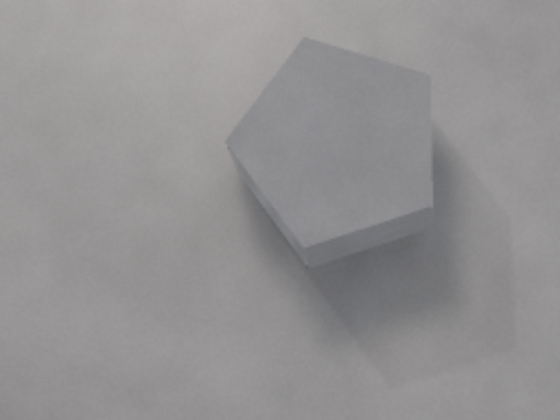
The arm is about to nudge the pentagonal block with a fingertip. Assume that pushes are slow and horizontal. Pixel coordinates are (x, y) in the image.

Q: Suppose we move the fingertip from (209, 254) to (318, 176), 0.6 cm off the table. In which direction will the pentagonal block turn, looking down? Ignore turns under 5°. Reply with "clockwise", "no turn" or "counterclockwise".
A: no turn
